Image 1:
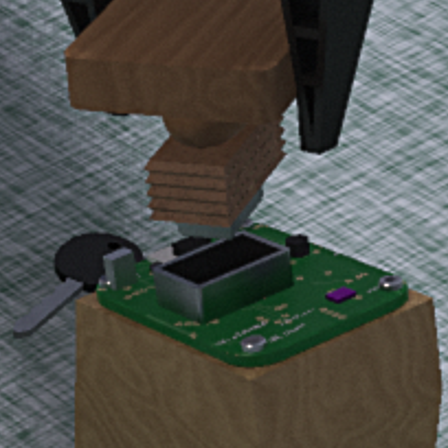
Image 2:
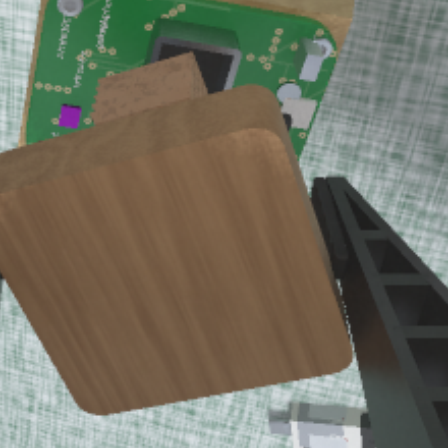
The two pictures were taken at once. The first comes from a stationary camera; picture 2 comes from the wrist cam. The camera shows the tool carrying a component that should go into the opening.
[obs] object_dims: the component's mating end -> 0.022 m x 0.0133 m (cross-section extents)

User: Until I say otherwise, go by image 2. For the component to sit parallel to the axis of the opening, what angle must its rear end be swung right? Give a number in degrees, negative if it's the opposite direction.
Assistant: 4.8

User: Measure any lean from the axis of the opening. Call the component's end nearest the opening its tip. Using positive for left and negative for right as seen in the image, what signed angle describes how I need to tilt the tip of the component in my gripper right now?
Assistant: 4.8°

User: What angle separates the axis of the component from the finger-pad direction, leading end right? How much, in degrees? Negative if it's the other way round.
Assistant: 5.1

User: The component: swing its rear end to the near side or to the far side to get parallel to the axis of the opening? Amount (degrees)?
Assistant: 1.7° to the far side

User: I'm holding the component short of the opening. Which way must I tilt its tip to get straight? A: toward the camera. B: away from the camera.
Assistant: A

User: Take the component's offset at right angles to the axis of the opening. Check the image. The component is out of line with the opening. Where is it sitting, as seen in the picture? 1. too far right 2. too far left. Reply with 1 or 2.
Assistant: 2

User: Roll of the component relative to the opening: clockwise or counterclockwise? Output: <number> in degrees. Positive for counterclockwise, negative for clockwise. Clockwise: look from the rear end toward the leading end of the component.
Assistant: 31.9

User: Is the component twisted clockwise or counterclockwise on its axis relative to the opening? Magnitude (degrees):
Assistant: 31.9° counterclockwise

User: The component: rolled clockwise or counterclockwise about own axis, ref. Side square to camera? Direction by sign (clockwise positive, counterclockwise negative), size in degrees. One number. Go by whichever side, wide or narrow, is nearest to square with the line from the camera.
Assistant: -21.8

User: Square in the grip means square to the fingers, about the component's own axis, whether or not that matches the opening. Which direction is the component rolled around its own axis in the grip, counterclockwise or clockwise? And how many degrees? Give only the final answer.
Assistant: 20.8° counterclockwise

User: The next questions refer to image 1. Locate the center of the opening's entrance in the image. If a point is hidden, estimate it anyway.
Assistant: [220, 259]

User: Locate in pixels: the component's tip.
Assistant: [221, 217]

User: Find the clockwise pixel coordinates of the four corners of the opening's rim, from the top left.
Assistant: [159, 268], [241, 233], [282, 249], [199, 285]

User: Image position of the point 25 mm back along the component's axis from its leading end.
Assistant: [213, 123]

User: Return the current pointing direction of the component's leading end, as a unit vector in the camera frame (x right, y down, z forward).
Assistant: [0.12, 0.84, 0.52]

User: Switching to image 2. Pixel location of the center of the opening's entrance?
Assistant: [185, 96]

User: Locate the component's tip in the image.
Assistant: [177, 123]

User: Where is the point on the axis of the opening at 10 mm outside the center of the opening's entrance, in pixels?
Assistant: [188, 120]

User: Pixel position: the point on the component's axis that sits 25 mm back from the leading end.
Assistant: [173, 192]

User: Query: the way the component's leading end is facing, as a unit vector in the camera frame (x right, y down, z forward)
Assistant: [0.09, -0.51, 0.86]

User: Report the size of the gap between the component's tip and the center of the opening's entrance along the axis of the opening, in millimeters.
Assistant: 11.3

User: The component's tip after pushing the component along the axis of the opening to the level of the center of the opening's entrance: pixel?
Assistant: [175, 96]

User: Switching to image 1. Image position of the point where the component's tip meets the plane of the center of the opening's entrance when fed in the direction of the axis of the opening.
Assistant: [227, 260]
